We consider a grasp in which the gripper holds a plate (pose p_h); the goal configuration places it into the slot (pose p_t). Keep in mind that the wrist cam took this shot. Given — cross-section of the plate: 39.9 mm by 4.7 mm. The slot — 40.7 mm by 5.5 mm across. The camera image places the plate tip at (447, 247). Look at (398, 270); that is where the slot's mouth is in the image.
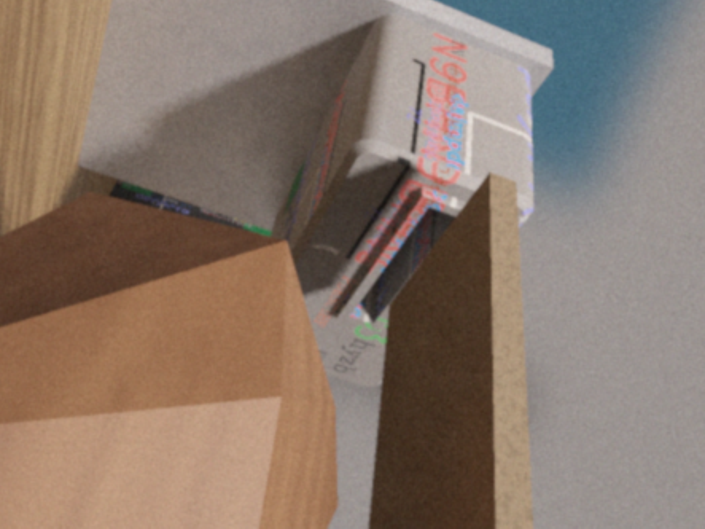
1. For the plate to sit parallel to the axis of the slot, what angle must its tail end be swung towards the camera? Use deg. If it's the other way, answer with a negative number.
-1.4
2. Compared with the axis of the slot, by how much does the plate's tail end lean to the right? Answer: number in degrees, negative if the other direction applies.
1.5
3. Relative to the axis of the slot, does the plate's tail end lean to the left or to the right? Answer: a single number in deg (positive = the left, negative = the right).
-1.5
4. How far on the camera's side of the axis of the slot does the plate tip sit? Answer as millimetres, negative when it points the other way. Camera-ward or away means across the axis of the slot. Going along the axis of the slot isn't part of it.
20
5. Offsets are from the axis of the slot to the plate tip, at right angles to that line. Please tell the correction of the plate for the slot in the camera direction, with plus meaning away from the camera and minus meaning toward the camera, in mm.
+20 mm
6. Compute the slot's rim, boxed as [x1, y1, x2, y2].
[349, 206, 456, 324]
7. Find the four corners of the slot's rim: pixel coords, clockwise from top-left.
(429, 206), (456, 216), (373, 324), (349, 316)
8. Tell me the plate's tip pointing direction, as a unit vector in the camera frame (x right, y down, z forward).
[0.08, -0.69, 0.72]
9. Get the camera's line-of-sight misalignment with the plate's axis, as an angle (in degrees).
50.3 degrees
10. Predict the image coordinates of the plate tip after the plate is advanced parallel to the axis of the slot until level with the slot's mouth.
(449, 208)
